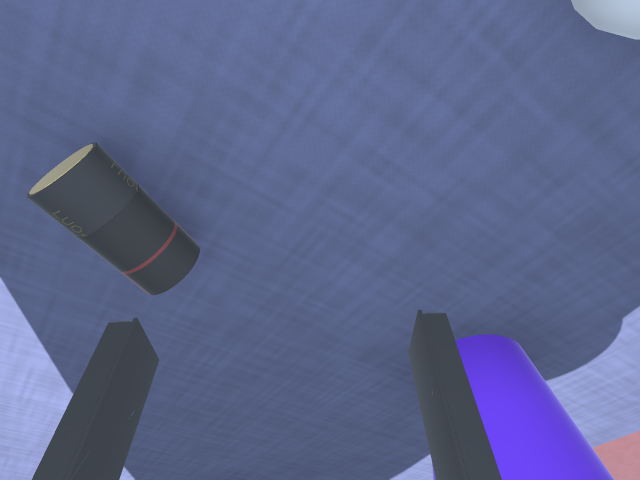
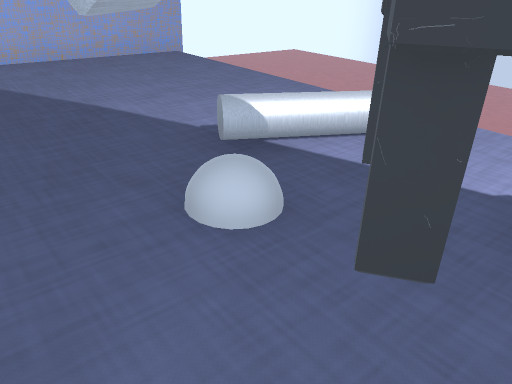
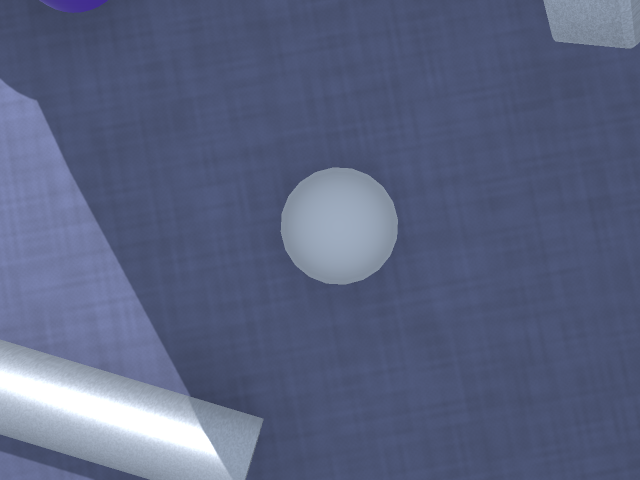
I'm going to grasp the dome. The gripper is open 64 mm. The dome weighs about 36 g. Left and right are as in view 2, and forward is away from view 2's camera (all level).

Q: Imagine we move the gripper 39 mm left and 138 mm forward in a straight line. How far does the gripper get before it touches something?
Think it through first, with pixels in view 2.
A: Path of the gripper's tip: (388, 205) to (258, 94)
Height above the table: 64 mm to 64 mm
Nothing is in the way.
Answer: All the way
